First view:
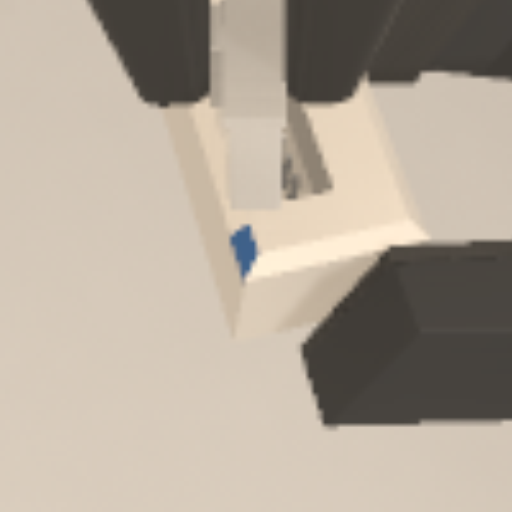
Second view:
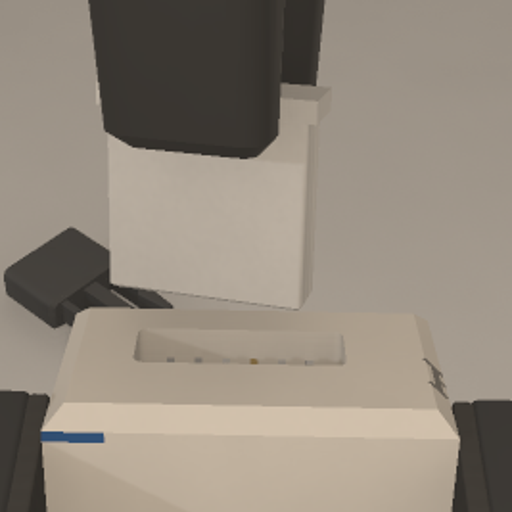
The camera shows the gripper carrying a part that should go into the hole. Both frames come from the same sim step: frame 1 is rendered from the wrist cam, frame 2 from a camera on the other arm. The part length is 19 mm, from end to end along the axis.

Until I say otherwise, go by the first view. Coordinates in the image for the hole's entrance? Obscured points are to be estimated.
(279, 118)
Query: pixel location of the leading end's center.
(253, 129)
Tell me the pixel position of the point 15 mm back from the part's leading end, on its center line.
(253, 47)
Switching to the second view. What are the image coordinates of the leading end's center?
(211, 288)
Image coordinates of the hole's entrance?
(240, 346)
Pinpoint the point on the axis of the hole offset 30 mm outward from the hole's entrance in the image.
(245, 17)
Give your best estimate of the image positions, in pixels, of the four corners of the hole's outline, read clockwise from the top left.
(138, 328), (342, 332), (347, 365), (132, 361)
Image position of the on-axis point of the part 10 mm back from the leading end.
(212, 184)
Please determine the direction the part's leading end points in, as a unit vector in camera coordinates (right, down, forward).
[-0.03, 0.94, 0.33]
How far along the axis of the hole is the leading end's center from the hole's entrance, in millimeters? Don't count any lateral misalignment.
4 mm
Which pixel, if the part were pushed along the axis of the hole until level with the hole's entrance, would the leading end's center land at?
(210, 323)
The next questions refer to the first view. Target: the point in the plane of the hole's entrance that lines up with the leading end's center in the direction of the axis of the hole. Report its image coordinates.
(250, 148)
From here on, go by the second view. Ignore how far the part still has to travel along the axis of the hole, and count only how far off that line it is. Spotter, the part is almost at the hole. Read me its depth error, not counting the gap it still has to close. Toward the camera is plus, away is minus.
-4 mm
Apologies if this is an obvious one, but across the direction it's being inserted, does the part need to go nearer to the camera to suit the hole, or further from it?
nearer
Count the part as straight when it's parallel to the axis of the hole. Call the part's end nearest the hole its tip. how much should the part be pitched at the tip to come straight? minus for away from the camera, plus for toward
-5.6°
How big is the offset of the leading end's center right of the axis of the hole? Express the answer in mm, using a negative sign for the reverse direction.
-3
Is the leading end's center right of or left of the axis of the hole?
left
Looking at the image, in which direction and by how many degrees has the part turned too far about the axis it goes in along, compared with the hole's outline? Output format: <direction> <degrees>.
clockwise 15.6
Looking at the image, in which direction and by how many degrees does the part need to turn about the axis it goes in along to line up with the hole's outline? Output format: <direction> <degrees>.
counterclockwise 15.6
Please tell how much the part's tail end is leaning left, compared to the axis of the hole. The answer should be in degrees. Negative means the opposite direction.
-0.5
